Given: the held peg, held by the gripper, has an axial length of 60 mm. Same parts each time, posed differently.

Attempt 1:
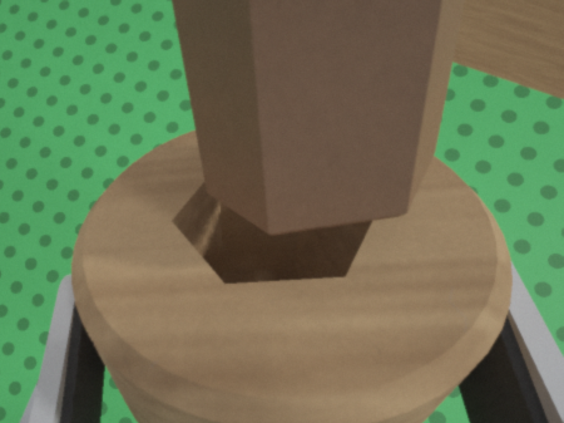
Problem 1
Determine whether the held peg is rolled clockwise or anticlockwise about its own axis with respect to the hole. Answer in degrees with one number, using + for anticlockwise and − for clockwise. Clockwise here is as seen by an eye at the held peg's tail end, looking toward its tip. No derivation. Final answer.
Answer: 0
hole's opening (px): (272, 212)

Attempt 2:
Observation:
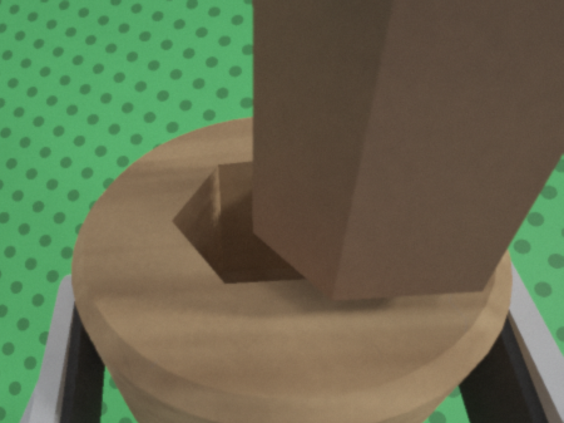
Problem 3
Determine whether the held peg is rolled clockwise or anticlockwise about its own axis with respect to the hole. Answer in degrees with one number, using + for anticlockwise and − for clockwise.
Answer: 0
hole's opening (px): (272, 212)

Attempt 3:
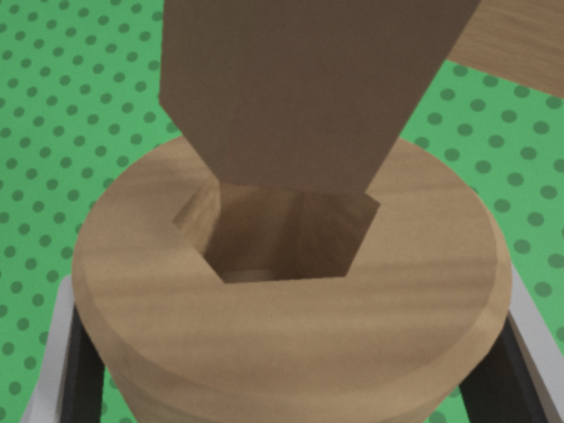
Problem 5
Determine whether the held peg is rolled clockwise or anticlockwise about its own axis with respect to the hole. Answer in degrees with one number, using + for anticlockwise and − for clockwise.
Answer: -2
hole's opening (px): (272, 212)

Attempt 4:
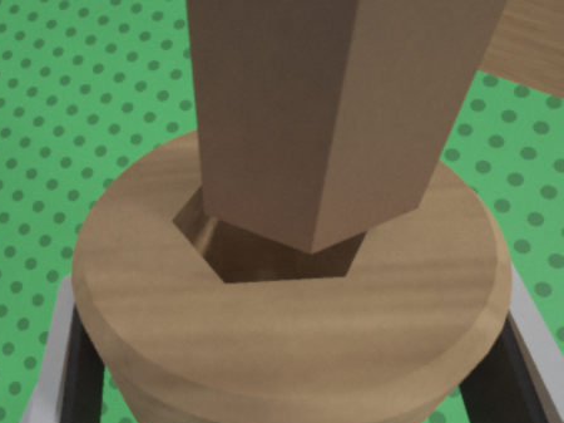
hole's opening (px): (272, 212)

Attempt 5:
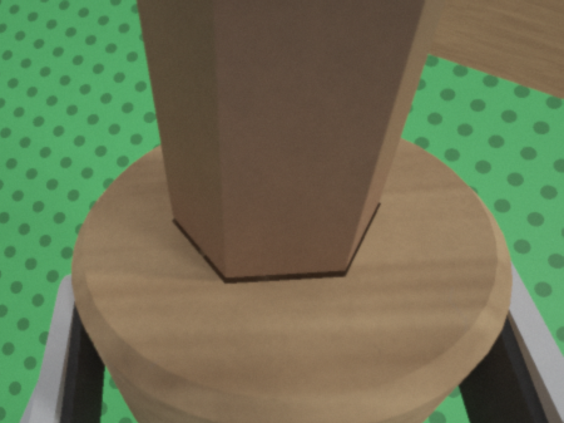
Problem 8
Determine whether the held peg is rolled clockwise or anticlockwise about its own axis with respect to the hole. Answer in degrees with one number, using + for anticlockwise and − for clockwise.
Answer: 0
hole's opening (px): (272, 212)

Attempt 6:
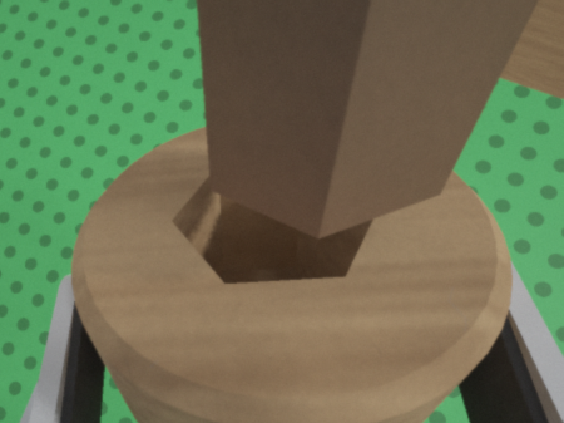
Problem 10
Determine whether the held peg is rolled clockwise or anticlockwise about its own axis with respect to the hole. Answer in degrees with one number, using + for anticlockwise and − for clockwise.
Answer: 21
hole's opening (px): (272, 212)

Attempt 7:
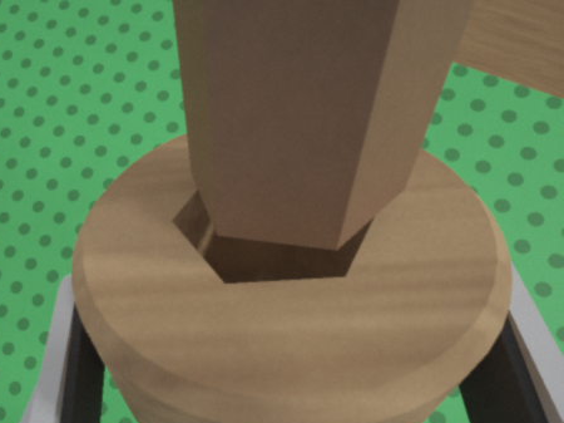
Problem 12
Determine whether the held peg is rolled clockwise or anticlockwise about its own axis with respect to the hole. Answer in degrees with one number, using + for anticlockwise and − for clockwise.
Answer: -16
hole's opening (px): (272, 212)

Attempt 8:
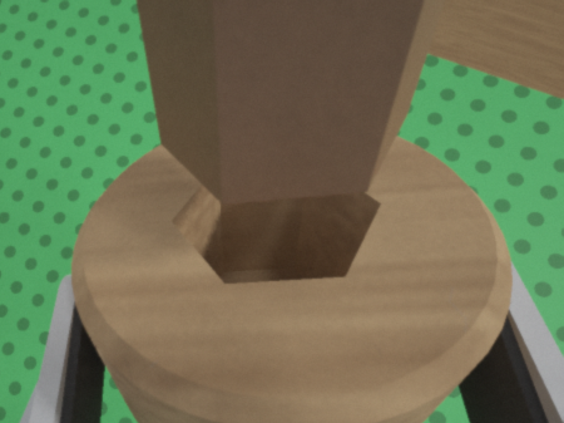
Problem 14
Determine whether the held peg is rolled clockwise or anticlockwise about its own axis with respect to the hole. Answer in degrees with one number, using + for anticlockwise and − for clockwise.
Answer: 0
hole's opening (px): (272, 212)
